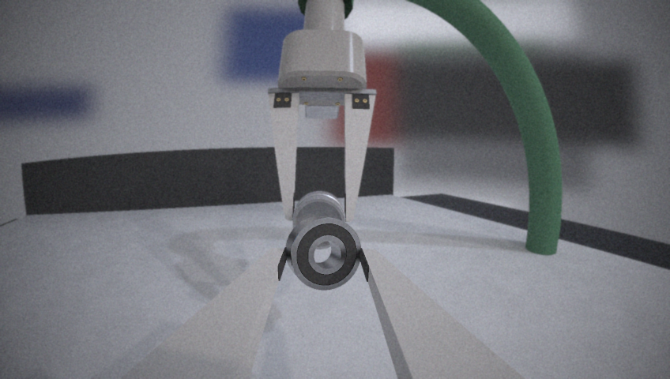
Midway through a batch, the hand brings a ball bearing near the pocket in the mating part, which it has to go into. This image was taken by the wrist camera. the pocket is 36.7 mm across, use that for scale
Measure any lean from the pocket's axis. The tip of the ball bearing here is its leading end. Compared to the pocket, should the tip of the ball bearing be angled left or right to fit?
Right.
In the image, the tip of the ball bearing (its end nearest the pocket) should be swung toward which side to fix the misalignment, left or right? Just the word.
right
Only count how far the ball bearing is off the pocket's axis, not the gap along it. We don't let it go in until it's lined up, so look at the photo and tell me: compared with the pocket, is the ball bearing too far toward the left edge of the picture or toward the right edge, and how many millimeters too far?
Toward the right edge, 1.5 mm
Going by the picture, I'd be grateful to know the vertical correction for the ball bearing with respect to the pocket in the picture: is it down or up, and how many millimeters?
Down, 5.9 mm
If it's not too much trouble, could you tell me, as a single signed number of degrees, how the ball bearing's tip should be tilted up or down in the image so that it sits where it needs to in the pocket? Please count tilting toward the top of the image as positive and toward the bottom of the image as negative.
+10°
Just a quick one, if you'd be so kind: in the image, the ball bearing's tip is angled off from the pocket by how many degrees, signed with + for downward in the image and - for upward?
+10°
